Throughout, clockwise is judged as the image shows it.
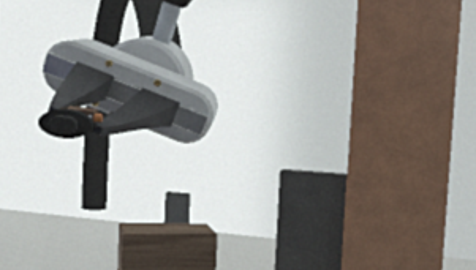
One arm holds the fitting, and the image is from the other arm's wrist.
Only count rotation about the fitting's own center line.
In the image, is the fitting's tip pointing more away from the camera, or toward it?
Toward
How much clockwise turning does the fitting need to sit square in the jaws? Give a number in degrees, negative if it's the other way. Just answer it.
16
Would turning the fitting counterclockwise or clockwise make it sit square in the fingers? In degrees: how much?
Clockwise, 16°
